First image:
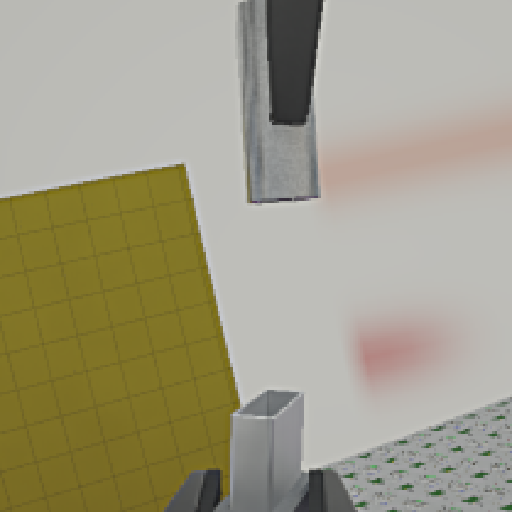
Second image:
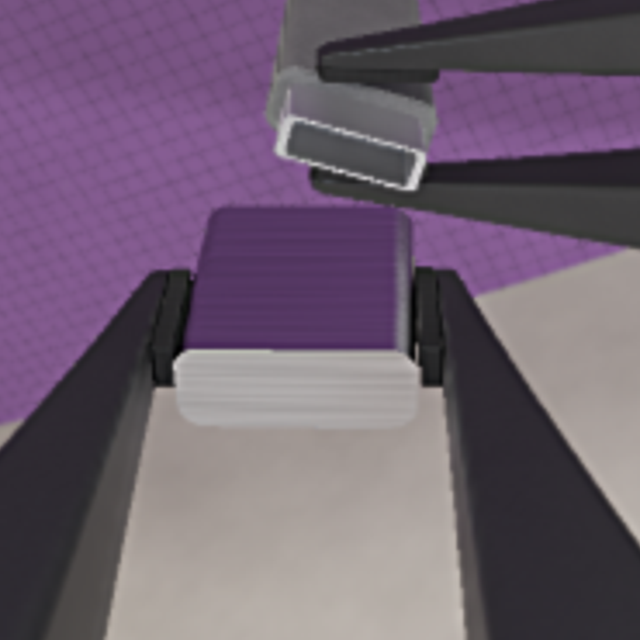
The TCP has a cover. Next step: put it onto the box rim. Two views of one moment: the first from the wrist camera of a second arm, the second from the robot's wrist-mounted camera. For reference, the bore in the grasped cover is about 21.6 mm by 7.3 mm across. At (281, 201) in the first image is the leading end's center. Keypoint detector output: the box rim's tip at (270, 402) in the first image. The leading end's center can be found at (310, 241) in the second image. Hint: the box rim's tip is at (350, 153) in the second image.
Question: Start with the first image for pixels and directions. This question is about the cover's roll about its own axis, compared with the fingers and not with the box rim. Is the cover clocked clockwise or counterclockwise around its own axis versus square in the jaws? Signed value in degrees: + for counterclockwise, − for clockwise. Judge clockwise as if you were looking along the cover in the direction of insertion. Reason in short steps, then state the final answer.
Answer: Across its leading end, its midline runs from (248, 204) to (314, 199)
Square in the fingers, that would run from (248, 204) to (314, 199)
So it's rolled about 0°
Answer: 0

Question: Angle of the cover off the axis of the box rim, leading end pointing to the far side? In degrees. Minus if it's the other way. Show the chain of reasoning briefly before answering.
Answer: If it were straight, the cover would be seen about 89° from end-on
It's seen about 91° from end-on
Its tail end leans 91 - 89 = 2° to the far side, so its leading end points to the near side
Answer: -2

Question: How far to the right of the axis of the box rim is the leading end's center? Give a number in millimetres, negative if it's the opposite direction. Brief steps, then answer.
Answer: Leading end at (281, 201), box rim at (270, 402)
Gap along the axis ≈ 29.7 mm
Pushed straight on, it lands at (274, 395)
Its miss has a component of 4.6 px right
Scale that way ≈ 6.61 px/mm
Offset = 4.6 / 6.61 = 0.7 mm
Answer: 0.7

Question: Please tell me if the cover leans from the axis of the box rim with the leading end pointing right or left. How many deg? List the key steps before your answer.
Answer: Leading end at (281, 201)
10 mm back along its center line: (277, 135)
If it were straight, that would be at (284, 135)
The difference has a component of 7.1 px left
At about 6.65 px/mm, that's 7.1 / 6.65 = 1.1 mm
Its tail end leans asin(1.1 / 10) = 6° that way, so its leading end points right
Answer: 6° right

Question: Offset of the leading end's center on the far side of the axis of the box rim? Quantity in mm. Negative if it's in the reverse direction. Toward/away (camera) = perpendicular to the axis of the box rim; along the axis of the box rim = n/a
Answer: 4.8

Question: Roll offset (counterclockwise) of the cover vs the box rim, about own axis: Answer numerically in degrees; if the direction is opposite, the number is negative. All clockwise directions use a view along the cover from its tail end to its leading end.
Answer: 17
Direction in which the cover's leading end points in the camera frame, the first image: [0.07, 0.99, 0.09]
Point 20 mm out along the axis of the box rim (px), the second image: (350, 214)
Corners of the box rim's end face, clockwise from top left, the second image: (285, 113), (428, 153), (414, 192), (273, 154)
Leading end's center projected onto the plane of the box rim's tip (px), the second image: (317, 147)

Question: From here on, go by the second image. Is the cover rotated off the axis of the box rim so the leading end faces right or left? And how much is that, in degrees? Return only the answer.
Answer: 1° right
